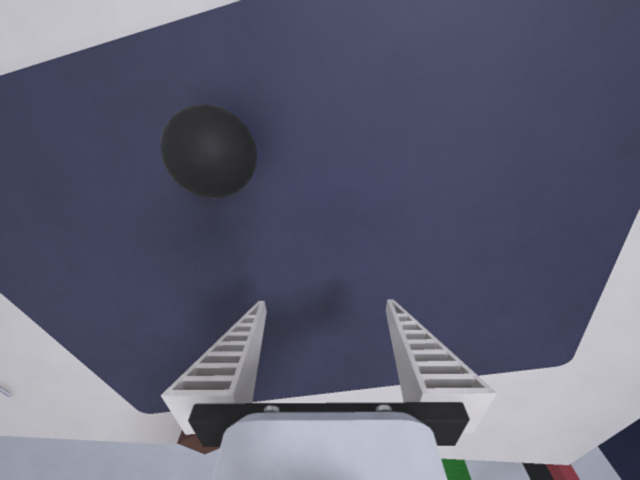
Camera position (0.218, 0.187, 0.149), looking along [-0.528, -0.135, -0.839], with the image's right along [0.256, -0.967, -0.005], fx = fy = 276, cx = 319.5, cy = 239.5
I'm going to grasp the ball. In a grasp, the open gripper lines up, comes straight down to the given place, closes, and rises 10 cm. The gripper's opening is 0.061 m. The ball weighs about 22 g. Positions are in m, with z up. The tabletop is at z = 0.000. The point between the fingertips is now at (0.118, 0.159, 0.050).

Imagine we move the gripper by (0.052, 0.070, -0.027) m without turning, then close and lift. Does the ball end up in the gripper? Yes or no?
Yes
